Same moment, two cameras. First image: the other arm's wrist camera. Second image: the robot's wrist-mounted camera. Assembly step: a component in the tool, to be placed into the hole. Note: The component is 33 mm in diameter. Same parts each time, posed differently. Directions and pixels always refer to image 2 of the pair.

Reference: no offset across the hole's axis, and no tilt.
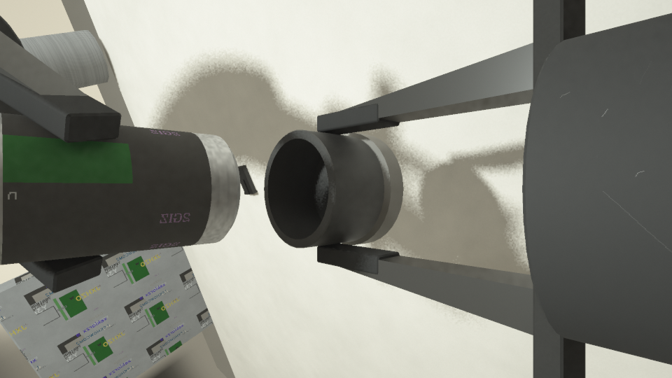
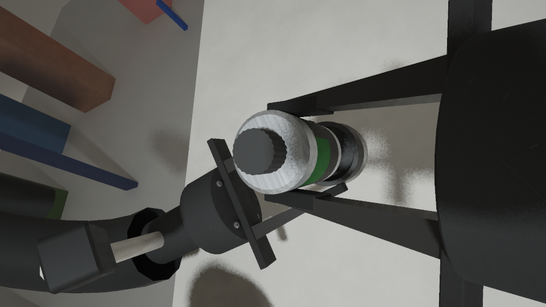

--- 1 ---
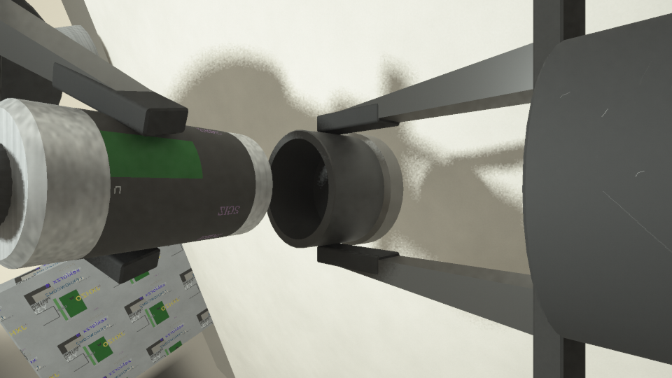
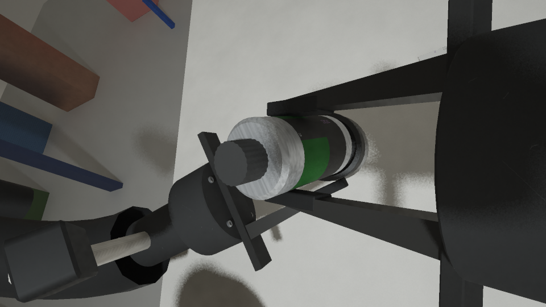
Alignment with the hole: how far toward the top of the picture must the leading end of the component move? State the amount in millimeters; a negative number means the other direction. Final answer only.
-0.1
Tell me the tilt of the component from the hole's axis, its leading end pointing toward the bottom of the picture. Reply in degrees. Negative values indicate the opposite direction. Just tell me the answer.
-7
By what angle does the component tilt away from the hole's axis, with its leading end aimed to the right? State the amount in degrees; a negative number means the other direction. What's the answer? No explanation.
+15
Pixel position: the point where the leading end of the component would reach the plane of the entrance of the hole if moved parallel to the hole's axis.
(331, 146)
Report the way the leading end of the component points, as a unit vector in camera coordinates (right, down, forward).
[0.59, -0.11, 0.80]
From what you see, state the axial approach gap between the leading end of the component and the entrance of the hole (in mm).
21.1

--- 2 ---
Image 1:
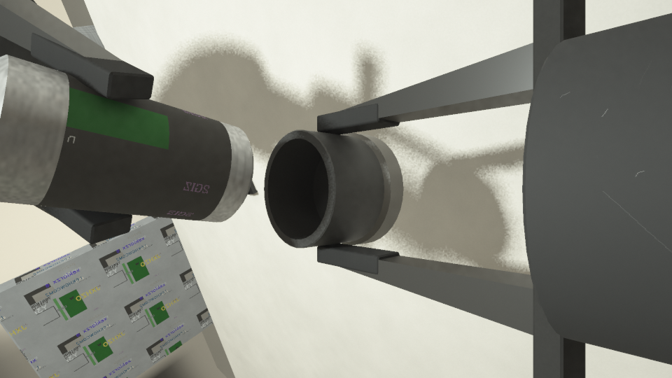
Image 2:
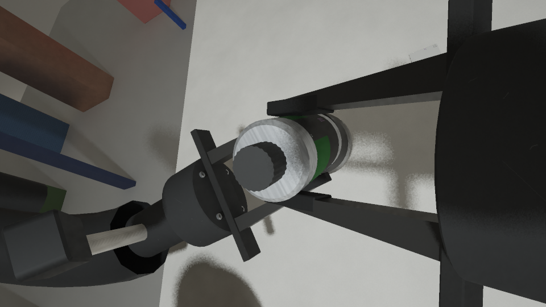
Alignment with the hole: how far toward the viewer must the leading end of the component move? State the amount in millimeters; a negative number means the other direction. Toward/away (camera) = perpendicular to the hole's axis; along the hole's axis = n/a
-9.9
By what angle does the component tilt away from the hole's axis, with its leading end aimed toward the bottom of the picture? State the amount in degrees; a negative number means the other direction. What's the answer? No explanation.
-10
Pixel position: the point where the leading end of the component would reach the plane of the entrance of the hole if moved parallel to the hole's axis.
(322, 143)
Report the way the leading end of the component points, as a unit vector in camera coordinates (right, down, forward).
[0.40, -0.16, 0.90]
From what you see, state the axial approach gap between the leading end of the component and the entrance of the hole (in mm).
21.9

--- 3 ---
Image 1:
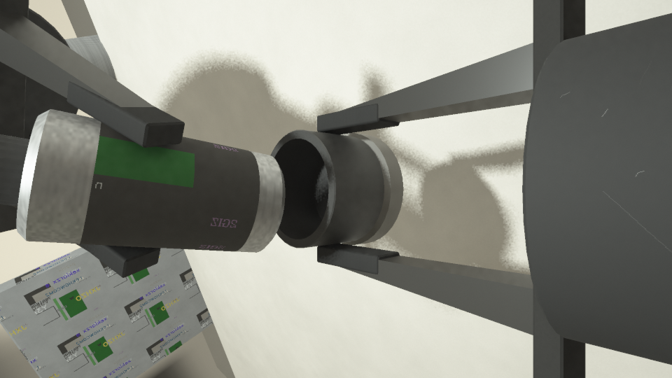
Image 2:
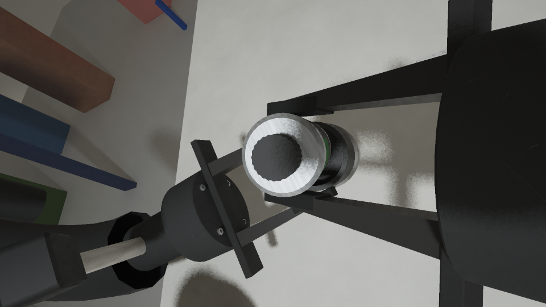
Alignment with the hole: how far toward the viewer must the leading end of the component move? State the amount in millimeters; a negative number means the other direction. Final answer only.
+2.8
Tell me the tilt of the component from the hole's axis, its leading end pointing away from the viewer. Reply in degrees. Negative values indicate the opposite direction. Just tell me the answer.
+11
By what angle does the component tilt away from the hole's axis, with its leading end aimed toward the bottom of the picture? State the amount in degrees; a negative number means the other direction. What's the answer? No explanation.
-3
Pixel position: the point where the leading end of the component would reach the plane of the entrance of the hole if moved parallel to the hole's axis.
(309, 149)
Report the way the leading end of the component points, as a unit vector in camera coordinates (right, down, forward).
[0.23, -0.06, 0.97]
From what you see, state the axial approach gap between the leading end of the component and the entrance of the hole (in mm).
13.1

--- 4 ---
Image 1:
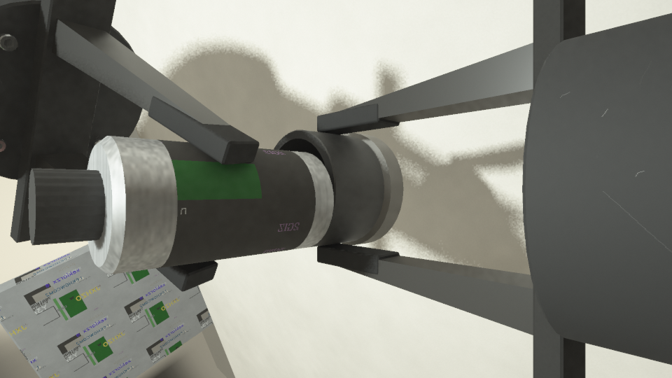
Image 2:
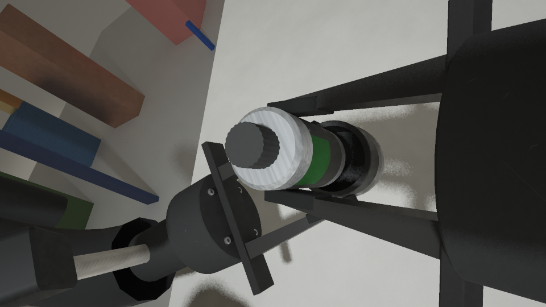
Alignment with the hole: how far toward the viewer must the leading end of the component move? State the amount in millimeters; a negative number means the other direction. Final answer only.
+7.7
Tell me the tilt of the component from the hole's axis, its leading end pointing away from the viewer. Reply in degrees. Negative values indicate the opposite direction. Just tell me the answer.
0
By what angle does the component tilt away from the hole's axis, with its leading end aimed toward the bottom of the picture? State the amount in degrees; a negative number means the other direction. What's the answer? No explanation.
0
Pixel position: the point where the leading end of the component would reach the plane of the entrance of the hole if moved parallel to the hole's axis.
(317, 157)
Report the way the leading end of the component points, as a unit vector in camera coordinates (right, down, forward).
[0.48, 0.07, 0.88]
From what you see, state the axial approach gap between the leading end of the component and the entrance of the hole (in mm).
0.4

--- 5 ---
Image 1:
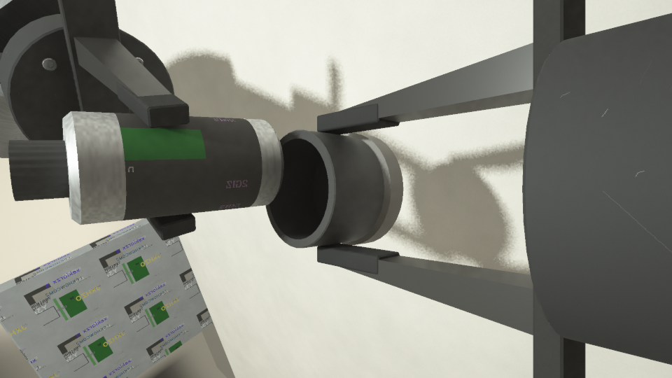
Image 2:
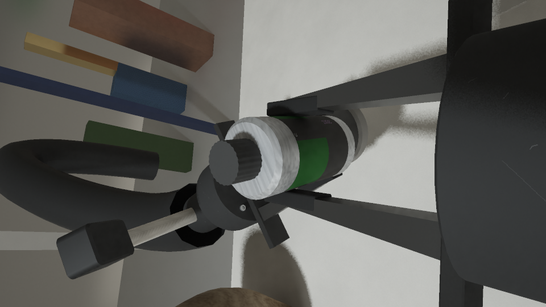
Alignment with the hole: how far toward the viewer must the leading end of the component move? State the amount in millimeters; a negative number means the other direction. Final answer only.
-16.9
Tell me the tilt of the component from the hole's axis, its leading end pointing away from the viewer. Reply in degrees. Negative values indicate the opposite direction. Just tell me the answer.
+5
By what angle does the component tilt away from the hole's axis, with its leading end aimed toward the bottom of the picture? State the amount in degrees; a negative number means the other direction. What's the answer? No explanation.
+5
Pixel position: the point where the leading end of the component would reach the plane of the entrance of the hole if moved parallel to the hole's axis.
(331, 144)
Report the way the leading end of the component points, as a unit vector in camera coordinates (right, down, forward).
[0.65, -0.10, 0.76]
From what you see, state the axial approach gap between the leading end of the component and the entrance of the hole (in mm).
3.1
